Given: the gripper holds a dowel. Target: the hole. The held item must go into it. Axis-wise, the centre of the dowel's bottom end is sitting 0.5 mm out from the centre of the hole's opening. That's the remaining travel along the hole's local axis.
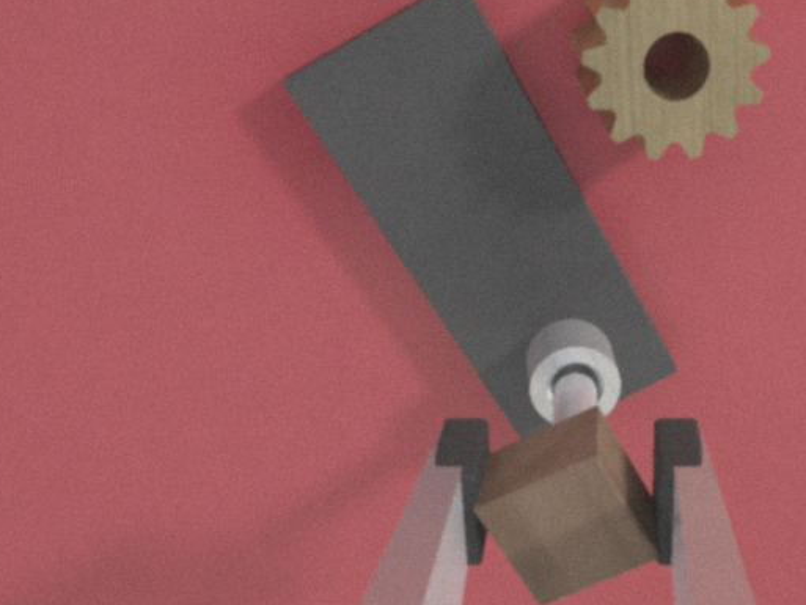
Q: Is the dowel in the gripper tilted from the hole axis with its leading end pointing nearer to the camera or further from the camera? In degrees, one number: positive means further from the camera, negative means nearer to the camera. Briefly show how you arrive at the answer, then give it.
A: If it were straight, the dowel would be seen about 29° from end-on
It's seen about 28° from end-on
Its back end leans 29 - 28 = 1° nearer to the camera, so its leading end points further from the camera
Answer: 1

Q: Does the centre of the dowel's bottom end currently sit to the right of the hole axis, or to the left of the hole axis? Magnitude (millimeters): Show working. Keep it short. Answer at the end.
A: Leading end at (575, 390), hole at (575, 387)
Gap along the axis ≈ 0.5 mm
Pushed straight in, it lands at (575, 389)
Its miss has a component of 0.4 px to the left
Scale that way ≈ 5.75 px/mm
Offset = 0.4 / 5.75 = 0.1 mm
Answer: Left, 0.1 mm

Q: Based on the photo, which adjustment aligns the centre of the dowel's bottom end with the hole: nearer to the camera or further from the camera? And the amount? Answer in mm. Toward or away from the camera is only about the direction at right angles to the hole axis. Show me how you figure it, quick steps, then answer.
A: Leading end at (575, 390), hole at (575, 387)
Gap along the axis ≈ 0.5 mm
Pushed straight in, it lands at (575, 389)
Its miss has a component of 1.3 px further from the camera
Scale that way ≈ 5.06 px/mm
Offset = 1.3 / 5.06 = 0.3 mm
Answer: Nearer, 0.3 mm

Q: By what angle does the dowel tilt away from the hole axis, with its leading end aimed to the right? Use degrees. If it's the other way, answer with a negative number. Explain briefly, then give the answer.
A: Leading end at (575, 390)
30 mm back along its center line: (570, 484)
If it were straight, that would be at (595, 485)
The difference has a component of 24.3 px to the left
At about 6.75 px/mm, that's 24.3 / 6.75 = 3.6 mm
Its back end leans asin(3.6 / 30) = 7° that way, so its leading end points to the right
Answer: 7

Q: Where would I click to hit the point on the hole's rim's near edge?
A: (571, 366)

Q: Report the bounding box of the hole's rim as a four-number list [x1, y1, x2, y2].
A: [551, 366, 599, 409]

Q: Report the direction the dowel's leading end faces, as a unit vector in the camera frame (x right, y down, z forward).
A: [0.00, -0.46, 0.89]
